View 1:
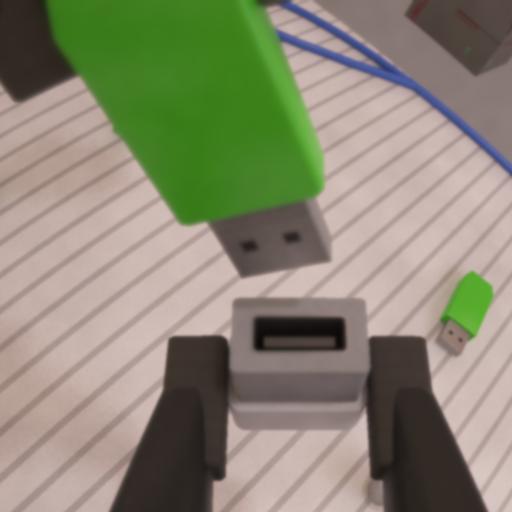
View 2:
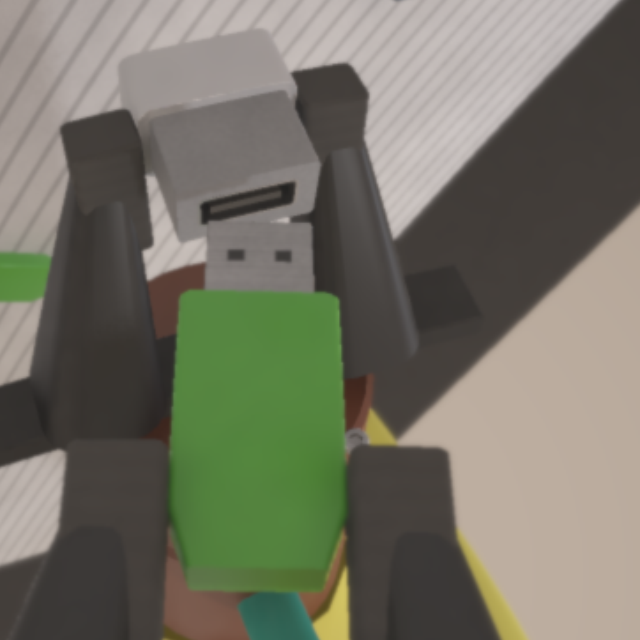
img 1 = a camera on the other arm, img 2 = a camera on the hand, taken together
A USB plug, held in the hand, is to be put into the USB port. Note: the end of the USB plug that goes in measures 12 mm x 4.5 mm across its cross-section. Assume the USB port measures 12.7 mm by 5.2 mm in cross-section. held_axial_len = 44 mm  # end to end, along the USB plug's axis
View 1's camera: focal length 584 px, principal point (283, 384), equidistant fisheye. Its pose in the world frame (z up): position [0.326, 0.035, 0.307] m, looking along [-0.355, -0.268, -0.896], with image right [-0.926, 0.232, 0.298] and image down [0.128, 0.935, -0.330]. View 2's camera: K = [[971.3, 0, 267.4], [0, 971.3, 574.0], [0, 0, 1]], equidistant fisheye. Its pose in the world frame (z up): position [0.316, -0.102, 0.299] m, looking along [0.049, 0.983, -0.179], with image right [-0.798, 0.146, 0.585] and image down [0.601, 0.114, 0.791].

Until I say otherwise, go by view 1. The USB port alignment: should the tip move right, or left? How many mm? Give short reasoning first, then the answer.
Tip at (286, 258), USB port at (299, 333)
Gap along the axis ≈ 9.1 mm
Pushed straight in, it lands at (286, 292)
Its miss has a component of 14.9 px left
Scale that way ≈ 7.24 px/mm
Offset = 14.9 / 7.24 = 2.1 mm
So: Right, 2.1 mm

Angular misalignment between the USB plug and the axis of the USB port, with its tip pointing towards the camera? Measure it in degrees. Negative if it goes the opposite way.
9

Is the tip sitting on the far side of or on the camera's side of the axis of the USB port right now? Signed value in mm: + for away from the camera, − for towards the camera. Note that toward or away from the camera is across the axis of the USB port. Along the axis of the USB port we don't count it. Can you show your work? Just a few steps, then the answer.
View 1: tip at (286, 258), USB port at (299, 333)
View 2: tip at (259, 233), USB port at (248, 202)
Let g be the gap along the axis, d the offset away from view 1's camera, and s the offset to the right in view 1
s ≈ -2.1 mm
In view 1 it looks 9.5 mm out along the axis: 0.42 g + 0.91 d + 0.03 s = 9.5
In view 2 it looks 3.9 mm out along the axis: 0.83 g - 0.53 d + 0.16 s = 3.9
Solving: g = 9.1 mm, d = 6.3 mm
So: 6.3
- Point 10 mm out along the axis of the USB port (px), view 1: (301, 299)
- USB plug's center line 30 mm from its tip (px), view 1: (184, 61)
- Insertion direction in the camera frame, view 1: [0.00, 0.34, 0.94]
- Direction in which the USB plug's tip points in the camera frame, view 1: [0.32, 0.47, 0.82]
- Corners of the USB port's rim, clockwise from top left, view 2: (200, 202), (296, 179), (293, 203), (200, 225)
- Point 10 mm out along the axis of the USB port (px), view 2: (273, 264)
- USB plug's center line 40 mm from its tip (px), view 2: (256, 538)
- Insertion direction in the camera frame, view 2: [-0.32, -0.92, 0.22]
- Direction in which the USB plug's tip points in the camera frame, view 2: [0.00, -0.91, 0.41]
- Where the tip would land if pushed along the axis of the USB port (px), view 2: (235, 175)

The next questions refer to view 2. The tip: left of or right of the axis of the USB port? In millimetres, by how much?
Left, 0.1 mm
